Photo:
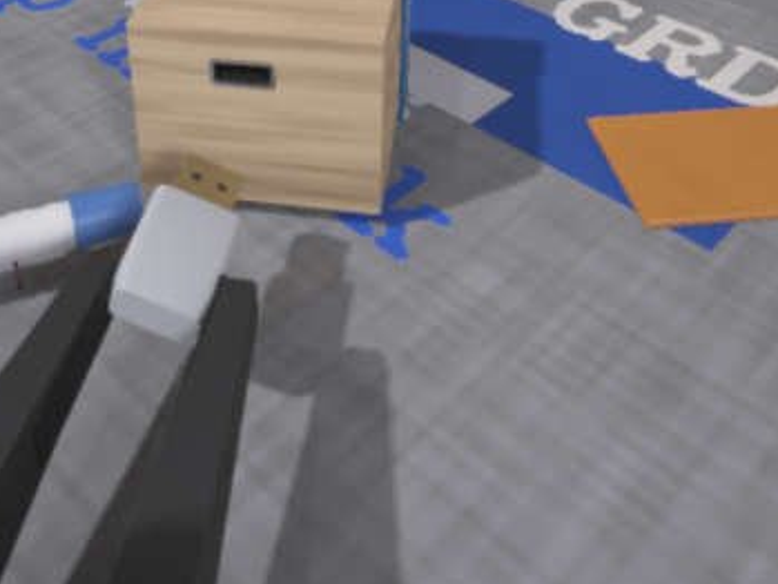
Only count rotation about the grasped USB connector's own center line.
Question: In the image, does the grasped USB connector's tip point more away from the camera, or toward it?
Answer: away
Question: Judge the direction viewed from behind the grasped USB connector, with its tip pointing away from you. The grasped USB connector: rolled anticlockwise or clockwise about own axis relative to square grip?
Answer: clockwise
